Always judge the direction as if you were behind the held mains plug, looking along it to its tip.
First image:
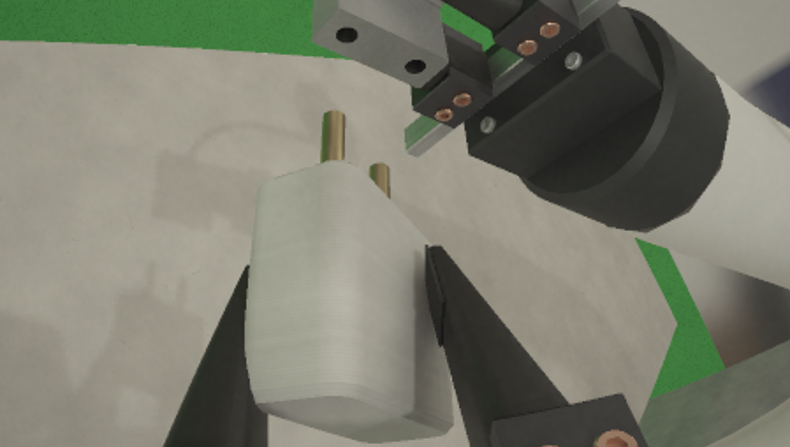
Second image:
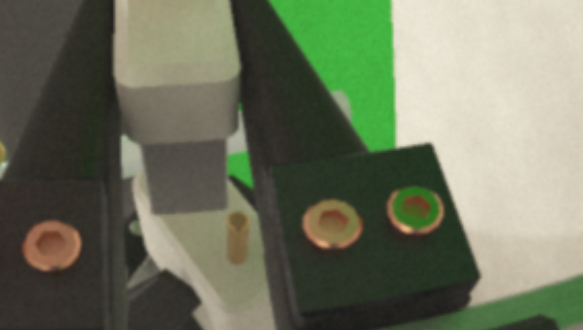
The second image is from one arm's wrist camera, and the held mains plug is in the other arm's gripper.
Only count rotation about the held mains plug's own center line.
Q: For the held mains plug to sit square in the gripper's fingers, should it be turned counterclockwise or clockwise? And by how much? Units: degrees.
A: clockwise, 27°
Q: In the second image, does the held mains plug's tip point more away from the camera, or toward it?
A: toward
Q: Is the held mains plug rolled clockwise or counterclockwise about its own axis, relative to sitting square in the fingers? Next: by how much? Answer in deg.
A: counterclockwise, 27°
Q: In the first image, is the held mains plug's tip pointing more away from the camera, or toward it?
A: away
